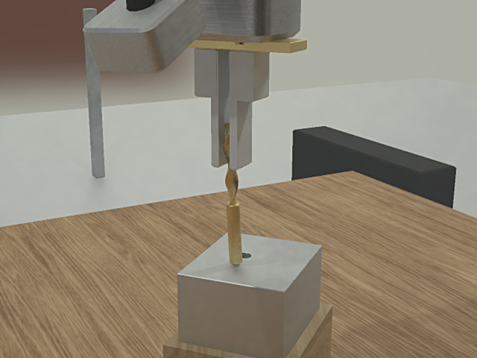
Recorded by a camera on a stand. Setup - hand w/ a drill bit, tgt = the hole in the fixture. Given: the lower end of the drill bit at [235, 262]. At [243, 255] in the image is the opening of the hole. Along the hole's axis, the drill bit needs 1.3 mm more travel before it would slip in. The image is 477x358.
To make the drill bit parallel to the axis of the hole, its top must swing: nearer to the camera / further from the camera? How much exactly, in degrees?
Further, 4.6 degrees
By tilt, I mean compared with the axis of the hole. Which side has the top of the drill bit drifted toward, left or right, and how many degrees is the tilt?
Left, 2.7°
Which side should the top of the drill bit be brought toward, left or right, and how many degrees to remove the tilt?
Right, 2.7°
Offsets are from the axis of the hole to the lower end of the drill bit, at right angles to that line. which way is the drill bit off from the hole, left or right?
left
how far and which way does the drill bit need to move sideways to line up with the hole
5 mm right
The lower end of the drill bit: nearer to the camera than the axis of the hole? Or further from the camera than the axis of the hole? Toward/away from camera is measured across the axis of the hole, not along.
Nearer
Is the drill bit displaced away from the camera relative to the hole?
No
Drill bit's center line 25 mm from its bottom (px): [234, 227]
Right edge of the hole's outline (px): [251, 255]
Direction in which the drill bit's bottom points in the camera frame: [0.04, 0.93, 0.35]
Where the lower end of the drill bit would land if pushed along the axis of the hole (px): [235, 264]
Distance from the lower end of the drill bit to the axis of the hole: 16 mm
